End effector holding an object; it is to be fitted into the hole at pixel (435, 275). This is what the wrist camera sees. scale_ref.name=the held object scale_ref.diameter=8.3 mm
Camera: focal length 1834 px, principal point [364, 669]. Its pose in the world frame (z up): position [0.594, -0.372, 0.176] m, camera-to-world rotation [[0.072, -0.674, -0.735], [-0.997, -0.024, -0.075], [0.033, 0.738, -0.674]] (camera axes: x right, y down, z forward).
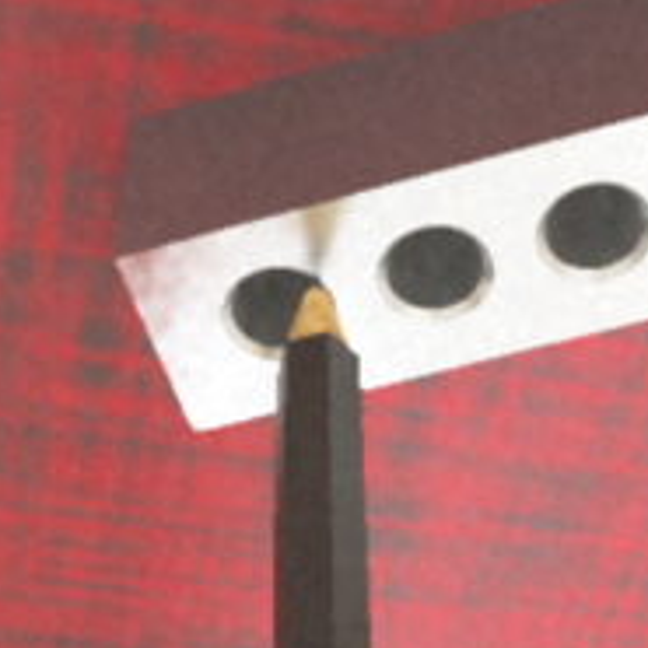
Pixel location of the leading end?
[316, 278]
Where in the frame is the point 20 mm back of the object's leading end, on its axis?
[318, 407]
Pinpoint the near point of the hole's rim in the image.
[433, 232]
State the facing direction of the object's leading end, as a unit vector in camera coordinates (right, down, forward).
[-0.03, -0.74, 0.68]
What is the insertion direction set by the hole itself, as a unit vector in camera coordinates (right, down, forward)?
[-0.03, -0.74, 0.67]
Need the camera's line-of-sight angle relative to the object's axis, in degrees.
35
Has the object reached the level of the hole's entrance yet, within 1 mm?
Yes
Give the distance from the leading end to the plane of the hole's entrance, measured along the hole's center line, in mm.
0
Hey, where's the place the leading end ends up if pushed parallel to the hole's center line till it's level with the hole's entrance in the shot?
[316, 277]
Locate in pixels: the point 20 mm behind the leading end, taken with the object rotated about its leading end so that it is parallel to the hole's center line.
[320, 408]
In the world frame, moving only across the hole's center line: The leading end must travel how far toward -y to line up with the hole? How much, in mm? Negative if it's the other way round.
12
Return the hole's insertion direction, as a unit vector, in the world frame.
[0.00, 0.00, -1.00]
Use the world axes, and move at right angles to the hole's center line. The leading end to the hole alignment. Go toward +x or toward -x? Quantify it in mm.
1 mm +x
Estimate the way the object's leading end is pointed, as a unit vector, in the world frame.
[0.00, -0.01, -1.00]
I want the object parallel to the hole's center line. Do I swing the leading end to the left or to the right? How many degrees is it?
0°
